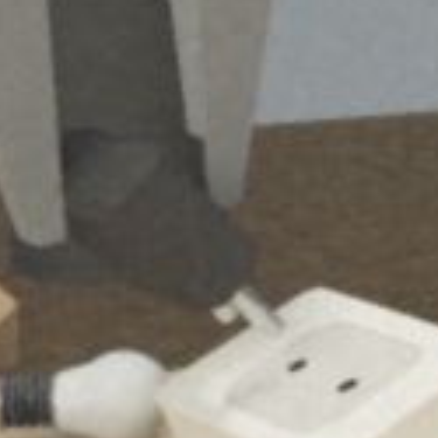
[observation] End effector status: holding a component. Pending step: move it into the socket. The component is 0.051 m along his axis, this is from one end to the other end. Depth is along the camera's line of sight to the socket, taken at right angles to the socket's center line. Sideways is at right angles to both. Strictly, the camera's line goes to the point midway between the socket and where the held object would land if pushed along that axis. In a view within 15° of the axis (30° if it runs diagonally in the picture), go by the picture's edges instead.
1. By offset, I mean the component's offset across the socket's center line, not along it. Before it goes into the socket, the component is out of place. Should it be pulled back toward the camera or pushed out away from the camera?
Pulled back
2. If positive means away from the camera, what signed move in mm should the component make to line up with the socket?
-16.0 mm
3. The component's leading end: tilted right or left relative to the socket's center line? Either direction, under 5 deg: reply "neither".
right
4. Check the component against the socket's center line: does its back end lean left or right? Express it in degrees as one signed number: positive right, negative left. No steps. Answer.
-18
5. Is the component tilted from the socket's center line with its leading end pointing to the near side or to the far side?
far side
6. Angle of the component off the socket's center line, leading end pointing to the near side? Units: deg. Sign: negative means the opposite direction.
-8
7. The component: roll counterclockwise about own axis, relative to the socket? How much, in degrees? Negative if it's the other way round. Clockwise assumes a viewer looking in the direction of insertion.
0
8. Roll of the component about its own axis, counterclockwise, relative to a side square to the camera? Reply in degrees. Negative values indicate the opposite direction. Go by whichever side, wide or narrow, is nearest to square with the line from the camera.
11
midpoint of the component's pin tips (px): [255, 323]
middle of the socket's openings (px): [322, 375]
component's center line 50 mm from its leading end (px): [83, 166]
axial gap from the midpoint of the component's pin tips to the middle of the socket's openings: 9.3 mm
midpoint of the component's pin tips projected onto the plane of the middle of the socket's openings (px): [272, 360]
